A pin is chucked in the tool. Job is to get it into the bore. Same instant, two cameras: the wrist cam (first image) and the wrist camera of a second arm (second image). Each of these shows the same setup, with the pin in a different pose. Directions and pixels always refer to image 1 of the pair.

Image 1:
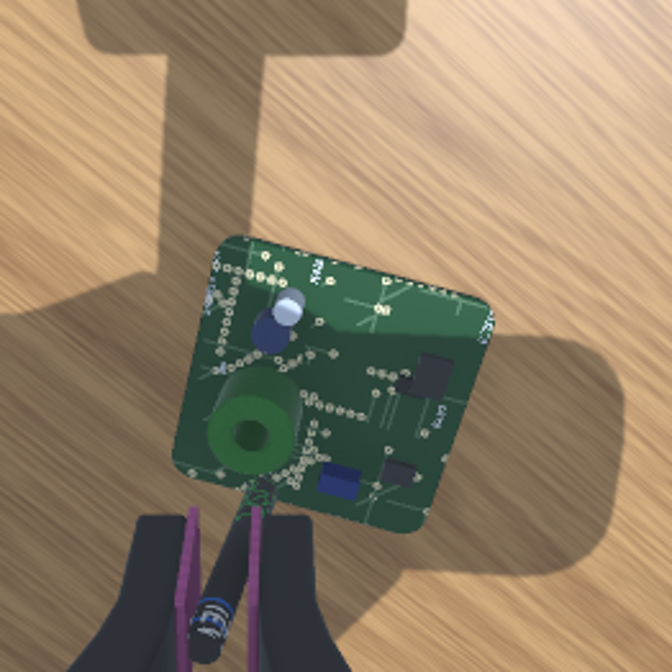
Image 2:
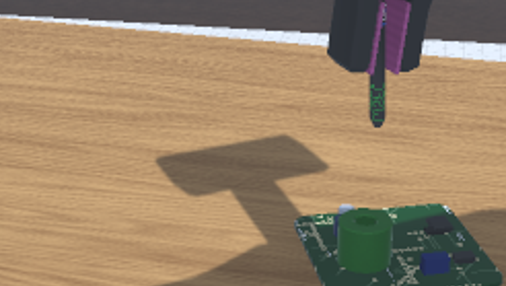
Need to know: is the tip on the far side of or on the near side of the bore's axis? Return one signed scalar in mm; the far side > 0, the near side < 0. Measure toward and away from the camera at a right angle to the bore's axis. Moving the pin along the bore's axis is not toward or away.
-8.2
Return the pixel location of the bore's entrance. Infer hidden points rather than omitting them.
(250, 437)
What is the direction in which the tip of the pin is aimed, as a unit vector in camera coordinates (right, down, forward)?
[0.18, -0.38, 0.91]

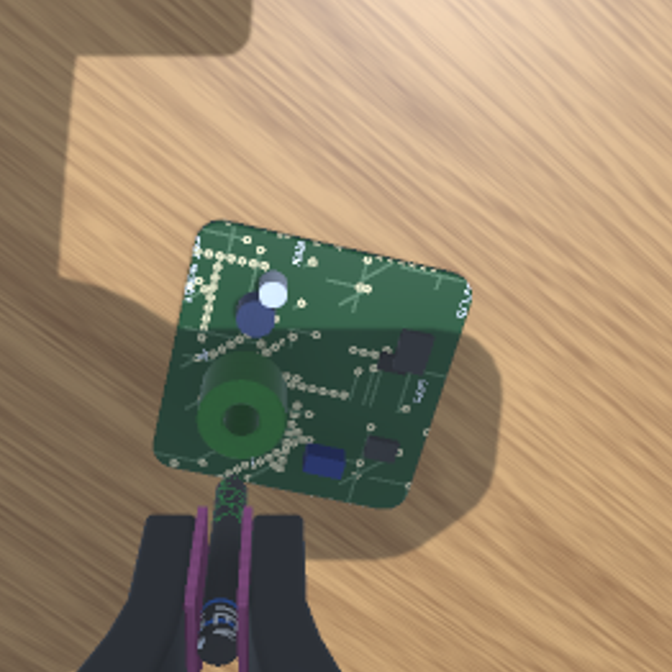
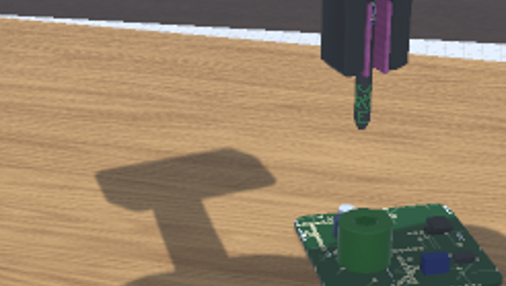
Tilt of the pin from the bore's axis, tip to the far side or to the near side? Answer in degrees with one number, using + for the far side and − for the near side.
0
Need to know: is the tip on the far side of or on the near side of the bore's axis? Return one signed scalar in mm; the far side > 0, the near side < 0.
-4.2
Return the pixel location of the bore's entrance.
(241, 421)
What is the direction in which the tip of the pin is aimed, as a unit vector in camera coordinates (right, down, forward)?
[-0.01, -0.39, 0.92]

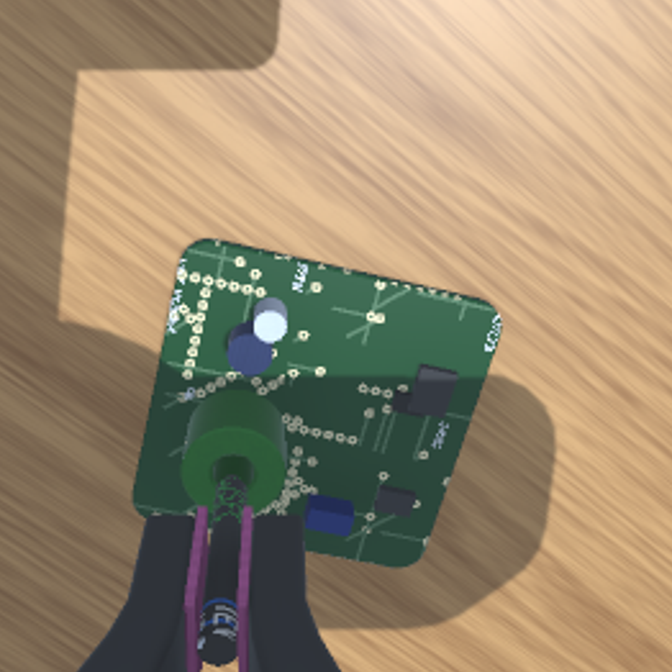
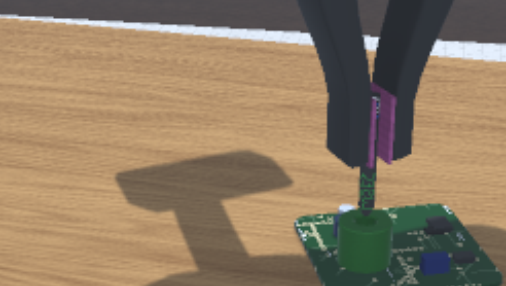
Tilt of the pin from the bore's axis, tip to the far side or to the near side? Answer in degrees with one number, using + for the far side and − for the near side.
0
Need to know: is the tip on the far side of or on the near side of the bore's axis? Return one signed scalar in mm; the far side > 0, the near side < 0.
0.0
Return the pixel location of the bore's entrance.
(233, 474)
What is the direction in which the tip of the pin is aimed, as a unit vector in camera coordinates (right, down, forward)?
[-0.01, -0.39, 0.92]
